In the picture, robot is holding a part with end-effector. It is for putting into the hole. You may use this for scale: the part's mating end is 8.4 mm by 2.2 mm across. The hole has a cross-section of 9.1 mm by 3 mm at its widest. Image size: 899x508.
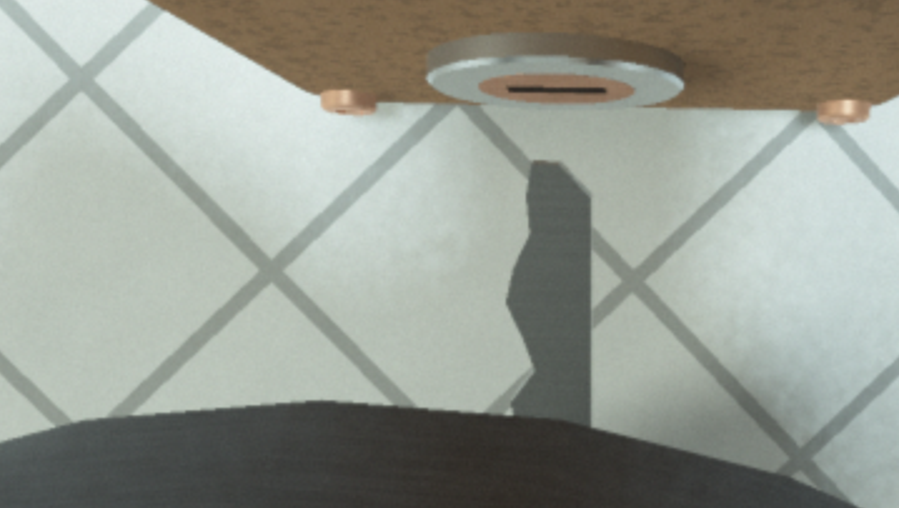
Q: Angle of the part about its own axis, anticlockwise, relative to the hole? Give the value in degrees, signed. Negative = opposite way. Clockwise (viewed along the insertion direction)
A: 3

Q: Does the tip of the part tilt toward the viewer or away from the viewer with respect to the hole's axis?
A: Toward

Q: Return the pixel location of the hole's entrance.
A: [557, 89]

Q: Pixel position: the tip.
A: [546, 162]

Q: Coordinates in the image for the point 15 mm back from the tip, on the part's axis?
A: [548, 317]

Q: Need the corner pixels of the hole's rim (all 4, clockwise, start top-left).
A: [505, 85], [607, 87], [606, 93], [508, 91]

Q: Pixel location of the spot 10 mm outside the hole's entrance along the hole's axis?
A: [557, 199]

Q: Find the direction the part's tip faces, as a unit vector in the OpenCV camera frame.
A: [0.02, -0.95, -0.32]

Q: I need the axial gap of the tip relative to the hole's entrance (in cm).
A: 0.67 cm

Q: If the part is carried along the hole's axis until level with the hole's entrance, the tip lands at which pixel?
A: [546, 88]

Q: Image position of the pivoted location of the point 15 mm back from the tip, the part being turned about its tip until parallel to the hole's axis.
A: [545, 325]
